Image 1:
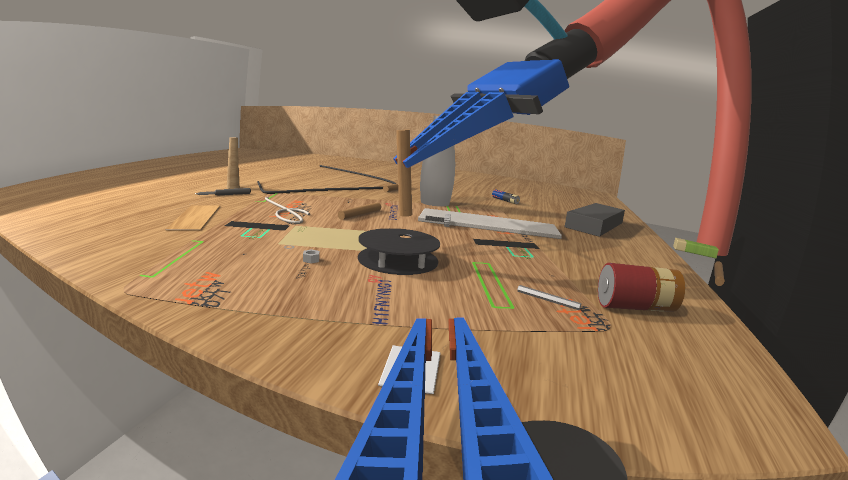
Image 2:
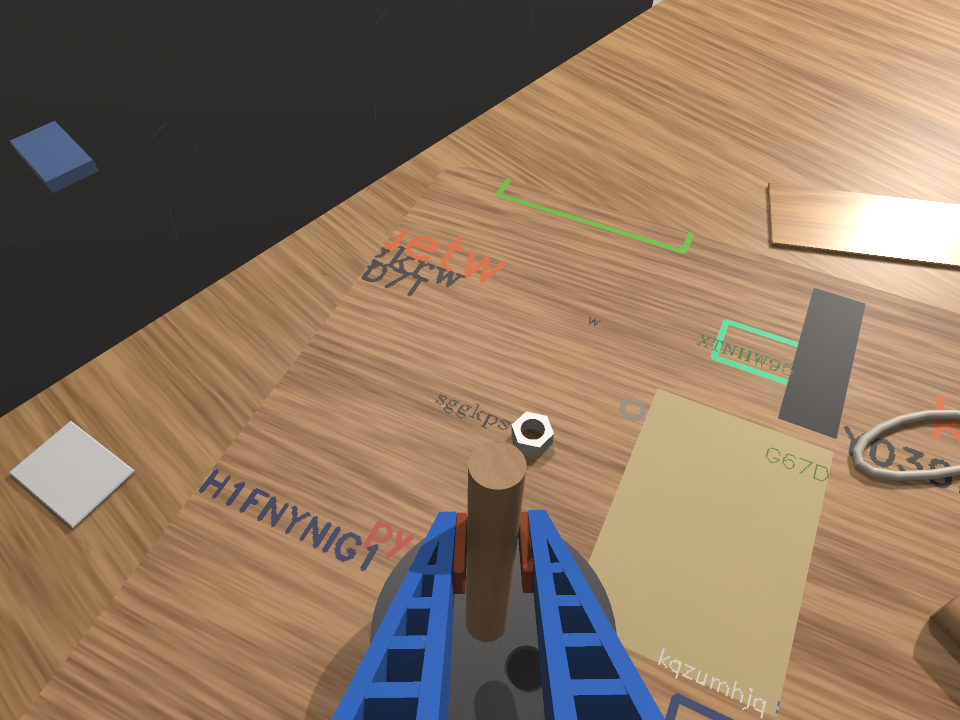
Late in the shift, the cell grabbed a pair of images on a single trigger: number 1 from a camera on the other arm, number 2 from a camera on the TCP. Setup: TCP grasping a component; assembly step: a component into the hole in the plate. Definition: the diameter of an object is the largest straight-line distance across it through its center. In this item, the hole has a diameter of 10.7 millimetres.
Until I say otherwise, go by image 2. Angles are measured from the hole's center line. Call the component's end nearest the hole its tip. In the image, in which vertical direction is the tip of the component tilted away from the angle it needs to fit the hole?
Down
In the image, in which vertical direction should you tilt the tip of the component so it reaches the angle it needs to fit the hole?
Up
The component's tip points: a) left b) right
a
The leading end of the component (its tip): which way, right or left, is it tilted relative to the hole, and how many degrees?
Left, 2°
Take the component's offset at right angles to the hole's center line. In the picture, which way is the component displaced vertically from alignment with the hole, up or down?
Up
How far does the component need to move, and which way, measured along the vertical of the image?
6.3 mm toward the bottom
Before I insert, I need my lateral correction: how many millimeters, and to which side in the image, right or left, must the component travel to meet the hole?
10.6 mm, right
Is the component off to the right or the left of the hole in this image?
The left
